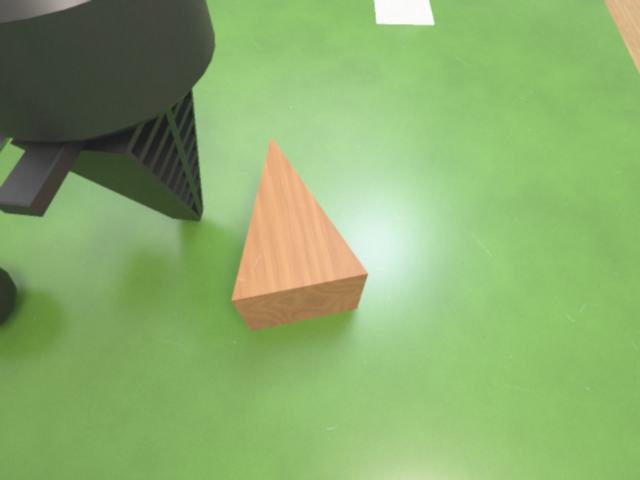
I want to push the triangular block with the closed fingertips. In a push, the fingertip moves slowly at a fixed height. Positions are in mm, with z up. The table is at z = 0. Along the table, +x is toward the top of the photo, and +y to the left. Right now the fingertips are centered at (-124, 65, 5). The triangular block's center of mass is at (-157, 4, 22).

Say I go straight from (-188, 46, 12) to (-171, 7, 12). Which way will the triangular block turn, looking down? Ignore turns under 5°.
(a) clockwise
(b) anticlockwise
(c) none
b
